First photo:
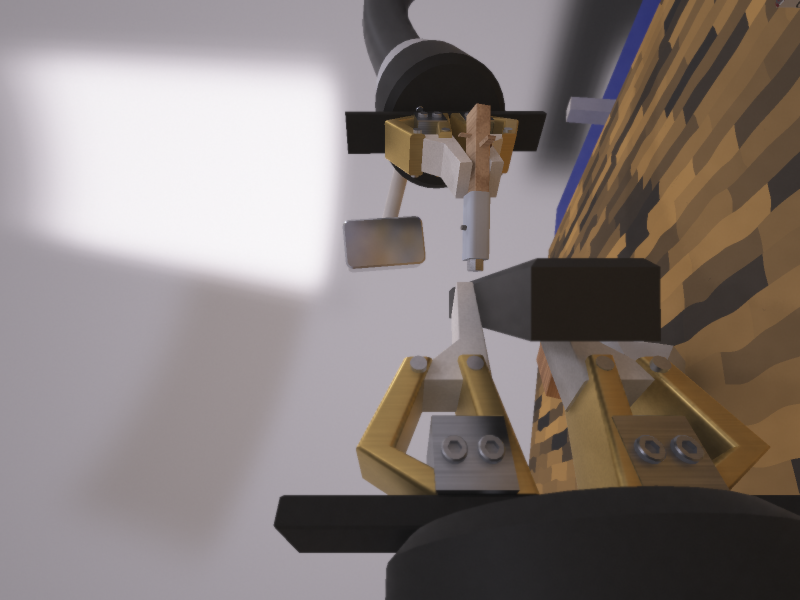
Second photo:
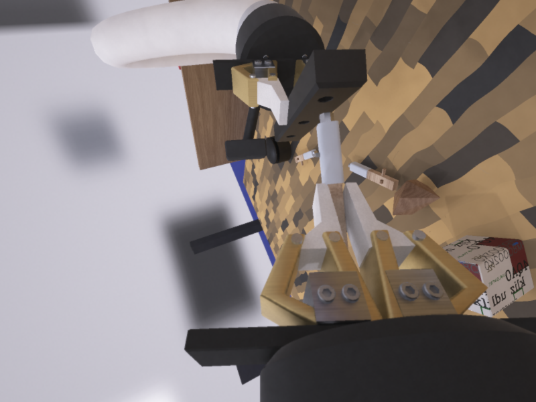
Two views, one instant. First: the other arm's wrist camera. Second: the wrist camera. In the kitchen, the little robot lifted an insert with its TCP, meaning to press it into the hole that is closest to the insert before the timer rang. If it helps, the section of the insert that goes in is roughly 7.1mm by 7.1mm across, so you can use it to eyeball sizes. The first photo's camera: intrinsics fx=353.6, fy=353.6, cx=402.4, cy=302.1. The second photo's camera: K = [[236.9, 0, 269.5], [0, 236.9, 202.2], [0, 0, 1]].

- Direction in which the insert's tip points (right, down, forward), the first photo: [-0.02, 1.00, -0.01]
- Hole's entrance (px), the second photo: [325, 99]
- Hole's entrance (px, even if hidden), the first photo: [474, 286]
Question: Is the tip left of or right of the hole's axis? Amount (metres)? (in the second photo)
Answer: Left, 0.0002 m
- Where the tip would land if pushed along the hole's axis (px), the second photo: [325, 100]
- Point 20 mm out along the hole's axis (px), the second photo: [328, 138]
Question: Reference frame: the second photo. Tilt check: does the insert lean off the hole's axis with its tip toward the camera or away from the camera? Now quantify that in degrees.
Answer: 0°
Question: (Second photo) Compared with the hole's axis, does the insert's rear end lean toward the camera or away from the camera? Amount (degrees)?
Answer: 0°
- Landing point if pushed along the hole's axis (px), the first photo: [475, 285]
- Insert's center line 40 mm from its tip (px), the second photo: [333, 190]
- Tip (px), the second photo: [326, 114]
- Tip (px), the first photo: [475, 271]
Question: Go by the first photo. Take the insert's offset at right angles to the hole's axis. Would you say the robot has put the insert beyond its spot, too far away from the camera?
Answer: No
